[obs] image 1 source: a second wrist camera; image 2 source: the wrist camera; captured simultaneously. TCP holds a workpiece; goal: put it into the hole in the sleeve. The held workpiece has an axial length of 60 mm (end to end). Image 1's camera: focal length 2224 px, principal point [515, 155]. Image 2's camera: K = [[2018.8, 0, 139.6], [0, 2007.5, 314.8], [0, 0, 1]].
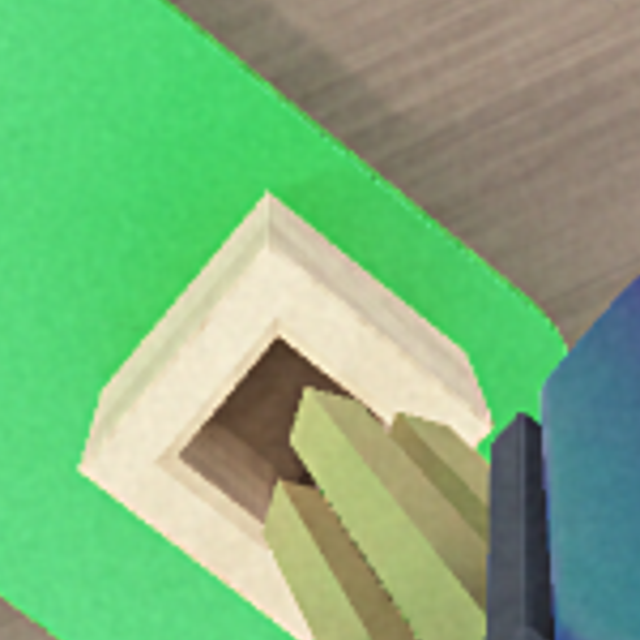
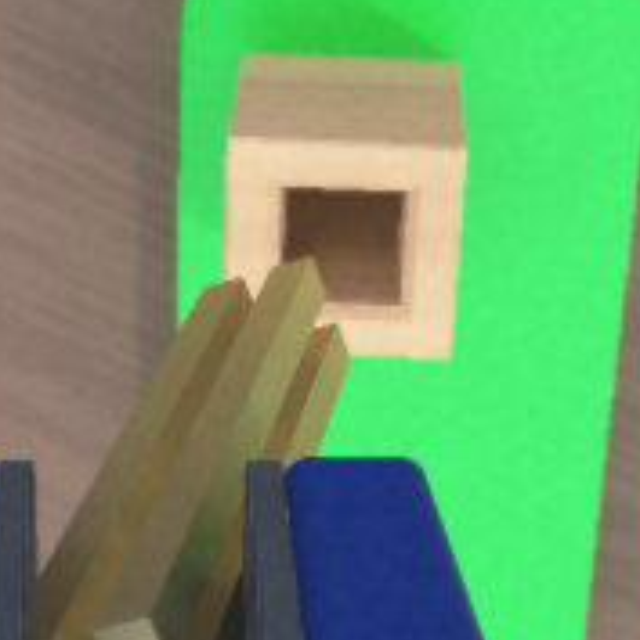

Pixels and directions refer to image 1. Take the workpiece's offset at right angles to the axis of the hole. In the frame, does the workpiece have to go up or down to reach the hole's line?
It has to go down in the frame.
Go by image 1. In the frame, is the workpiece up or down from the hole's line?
It's up from the line in the frame.
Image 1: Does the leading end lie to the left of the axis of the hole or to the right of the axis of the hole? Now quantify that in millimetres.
Right, 4 mm
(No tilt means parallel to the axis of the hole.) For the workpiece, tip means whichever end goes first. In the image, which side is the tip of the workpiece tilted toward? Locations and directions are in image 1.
Left
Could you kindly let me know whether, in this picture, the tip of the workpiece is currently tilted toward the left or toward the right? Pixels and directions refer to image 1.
The tip is tilted toward the left.
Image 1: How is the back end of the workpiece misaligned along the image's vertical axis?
Tilted up
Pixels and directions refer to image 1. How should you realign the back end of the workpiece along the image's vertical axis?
Tilt it down
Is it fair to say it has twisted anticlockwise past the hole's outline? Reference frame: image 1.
Yes
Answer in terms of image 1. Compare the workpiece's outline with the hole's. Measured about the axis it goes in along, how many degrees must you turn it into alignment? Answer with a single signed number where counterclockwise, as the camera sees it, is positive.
-22.7 degrees
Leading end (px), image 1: [355, 478]
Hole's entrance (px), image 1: [288, 448]
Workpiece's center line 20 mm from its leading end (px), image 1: [411, 553]
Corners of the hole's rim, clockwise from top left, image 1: [278, 337], [401, 436], [299, 557], [175, 460]
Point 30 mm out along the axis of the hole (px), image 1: [295, 578]
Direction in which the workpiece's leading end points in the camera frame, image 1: [-0.23, -0.07, 0.97]
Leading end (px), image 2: [277, 323]
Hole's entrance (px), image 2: [340, 251]
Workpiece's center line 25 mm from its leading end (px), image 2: [220, 449]
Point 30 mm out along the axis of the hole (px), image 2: [331, 399]
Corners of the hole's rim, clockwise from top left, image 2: [279, 190], [408, 196], [400, 311], [275, 304]
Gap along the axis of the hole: 19 mm
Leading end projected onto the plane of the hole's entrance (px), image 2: [288, 236]
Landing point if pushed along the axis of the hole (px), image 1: [345, 407]
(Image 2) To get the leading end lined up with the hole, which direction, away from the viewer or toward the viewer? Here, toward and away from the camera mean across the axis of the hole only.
Away
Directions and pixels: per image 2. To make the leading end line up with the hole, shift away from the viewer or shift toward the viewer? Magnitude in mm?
Away, 1 mm
